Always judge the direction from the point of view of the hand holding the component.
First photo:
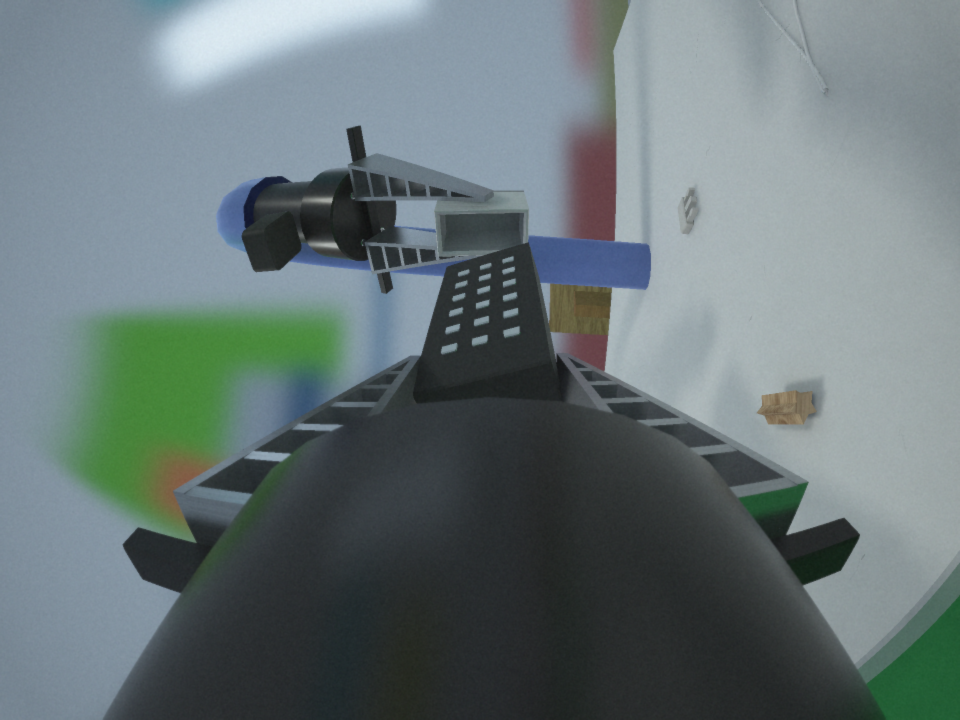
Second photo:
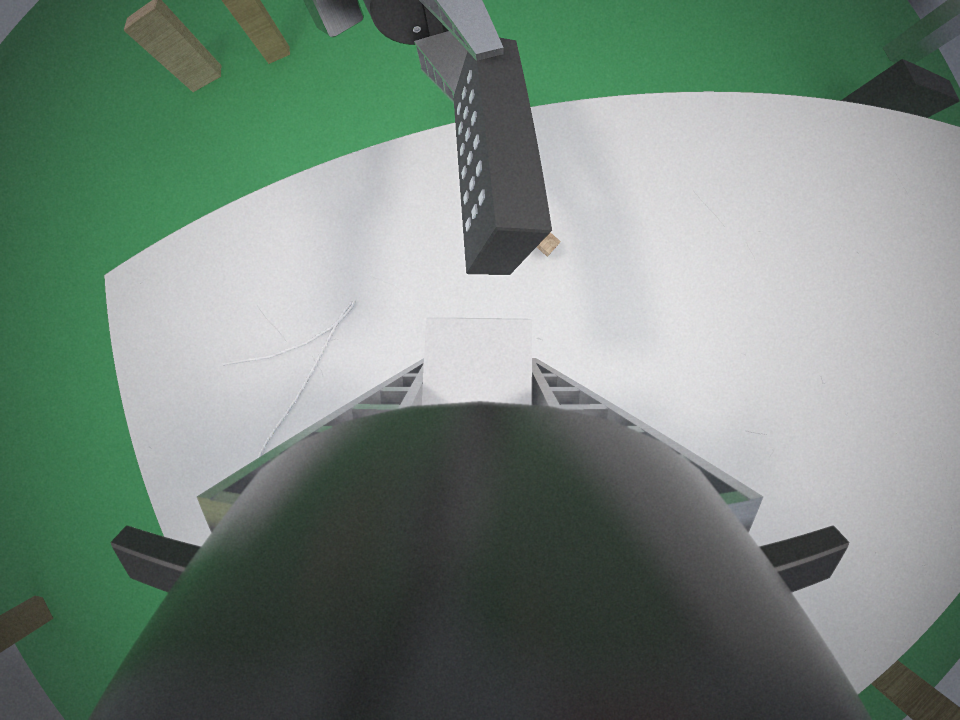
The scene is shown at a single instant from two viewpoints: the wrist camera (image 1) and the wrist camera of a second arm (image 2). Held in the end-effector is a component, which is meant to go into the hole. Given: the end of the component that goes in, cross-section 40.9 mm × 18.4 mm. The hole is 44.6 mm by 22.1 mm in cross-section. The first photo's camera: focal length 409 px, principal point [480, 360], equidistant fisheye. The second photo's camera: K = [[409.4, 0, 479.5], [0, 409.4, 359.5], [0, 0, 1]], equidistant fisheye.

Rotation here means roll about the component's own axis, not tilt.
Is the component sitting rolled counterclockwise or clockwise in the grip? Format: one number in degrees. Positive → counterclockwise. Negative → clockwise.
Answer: 17
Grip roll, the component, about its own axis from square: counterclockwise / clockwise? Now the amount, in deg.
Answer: Counterclockwise, 17°
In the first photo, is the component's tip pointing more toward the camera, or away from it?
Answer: Away
